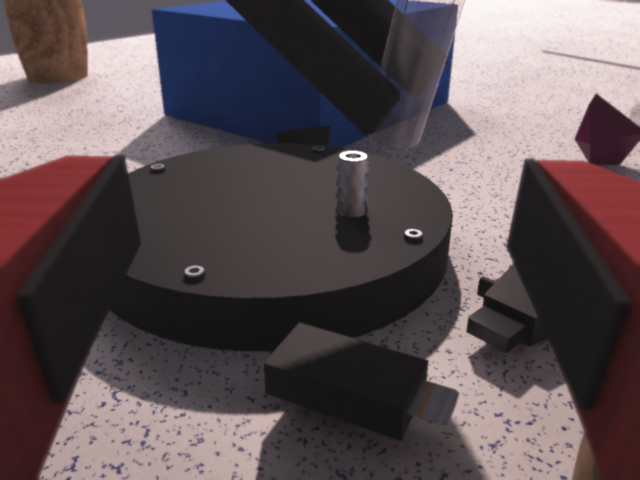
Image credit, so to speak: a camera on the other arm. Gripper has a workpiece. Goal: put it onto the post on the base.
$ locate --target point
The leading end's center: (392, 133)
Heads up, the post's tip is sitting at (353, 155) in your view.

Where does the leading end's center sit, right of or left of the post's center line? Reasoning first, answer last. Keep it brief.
Leading end at (392, 133), post at (353, 155)
Gap along the axis ≈ 9.4 mm
Pushed straight on, it lands at (390, 166)
Its miss has a component of 38.1 px right
Scale that way ≈ 3.57 px/mm
Offset = 38.1 / 3.57 = 10.7 mm
So: right
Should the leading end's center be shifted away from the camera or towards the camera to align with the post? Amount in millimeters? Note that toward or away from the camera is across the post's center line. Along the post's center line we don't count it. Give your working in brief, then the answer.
Leading end at (392, 133), post at (353, 155)
Gap along the axis ≈ 9.4 mm
Pushed straight on, it lands at (390, 166)
Its miss has a component of 9.5 px towards the camera
Scale that way ≈ 1.22 px/mm
Offset = 9.5 / 1.22 = 7.8 mm
So: 7.8 mm away
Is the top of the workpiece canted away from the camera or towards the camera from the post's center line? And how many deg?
17° towards
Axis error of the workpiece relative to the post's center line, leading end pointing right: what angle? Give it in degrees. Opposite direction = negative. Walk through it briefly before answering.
Leading end at (392, 133)
30 mm back along its center line: (423, 27)
If it were straight, that would be at (400, 14)
The difference has a component of 21.6 px right
At about 4.24 px/mm, that's 21.6 / 4.24 = 5.1 mm
Its top leans asin(5.1 / 30) = 10° that way, so its leading end points left
So: -10
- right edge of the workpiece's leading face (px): (419, 138)
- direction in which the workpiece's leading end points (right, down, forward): [-0.15, 0.69, 0.71]
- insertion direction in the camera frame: [0.00, 0.89, 0.46]
